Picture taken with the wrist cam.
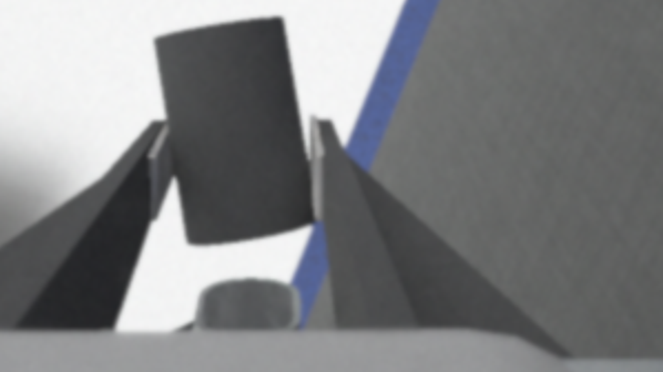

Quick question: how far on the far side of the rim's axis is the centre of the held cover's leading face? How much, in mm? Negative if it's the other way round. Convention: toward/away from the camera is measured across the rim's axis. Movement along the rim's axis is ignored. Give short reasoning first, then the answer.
Leading end at (253, 227), rim at (248, 305)
Gap along the axis ≈ 9.7 mm
Pushed straight on, it lands at (254, 282)
Its miss has a component of 23.4 px away from the camera
Scale that way ≈ 2.38 px/mm
Offset = 23.4 / 2.38 = 9.8 mm
Final answer: 9.8
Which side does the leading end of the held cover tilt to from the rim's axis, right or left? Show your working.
Leading end at (253, 227)
30 mm back along its center line: (224, 55)
If it were straight, that would be at (251, 54)
The difference has a component of 27.4 px left
At about 5.87 px/mm, that's 27.4 / 5.87 = 4.7 mm
Its tail end leans asin(4.7 / 30) = 9° that way, so its leading end points right
Final answer: Right
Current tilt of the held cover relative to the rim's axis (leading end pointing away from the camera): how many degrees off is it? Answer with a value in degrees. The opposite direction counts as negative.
-11
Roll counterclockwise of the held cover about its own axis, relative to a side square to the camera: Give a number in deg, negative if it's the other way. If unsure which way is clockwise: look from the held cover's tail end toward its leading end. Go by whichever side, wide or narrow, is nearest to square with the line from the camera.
-4
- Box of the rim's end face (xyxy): [194, 277, 300, 338]
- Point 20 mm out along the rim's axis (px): (246, 186)
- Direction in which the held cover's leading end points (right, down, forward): [0.17, 0.98, -0.06]
